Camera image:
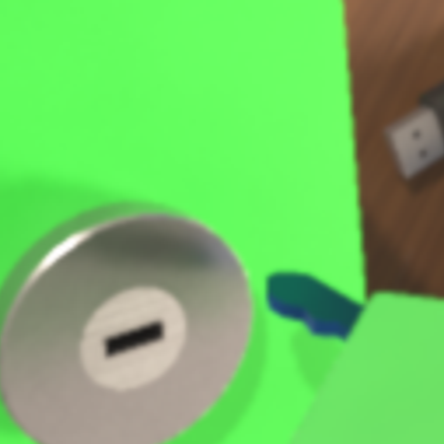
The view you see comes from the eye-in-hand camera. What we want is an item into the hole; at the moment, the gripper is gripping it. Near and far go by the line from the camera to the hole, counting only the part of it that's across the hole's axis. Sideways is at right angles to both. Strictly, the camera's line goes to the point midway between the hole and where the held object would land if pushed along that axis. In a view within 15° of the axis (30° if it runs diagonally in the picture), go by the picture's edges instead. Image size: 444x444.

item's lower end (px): (271, 281)
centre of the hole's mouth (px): (134, 338)
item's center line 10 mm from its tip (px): (325, 313)
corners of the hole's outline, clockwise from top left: (103, 337), (162, 318), (165, 339), (105, 358)
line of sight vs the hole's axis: 30°
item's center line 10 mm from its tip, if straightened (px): (306, 307)
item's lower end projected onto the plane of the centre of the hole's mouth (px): (258, 272)
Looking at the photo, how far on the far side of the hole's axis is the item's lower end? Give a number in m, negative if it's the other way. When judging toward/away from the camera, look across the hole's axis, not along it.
0.0071
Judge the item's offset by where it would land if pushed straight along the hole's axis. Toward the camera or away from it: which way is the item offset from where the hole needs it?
Away
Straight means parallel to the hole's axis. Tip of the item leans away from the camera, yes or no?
No
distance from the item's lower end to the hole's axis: 0.0171 m
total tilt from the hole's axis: 19°
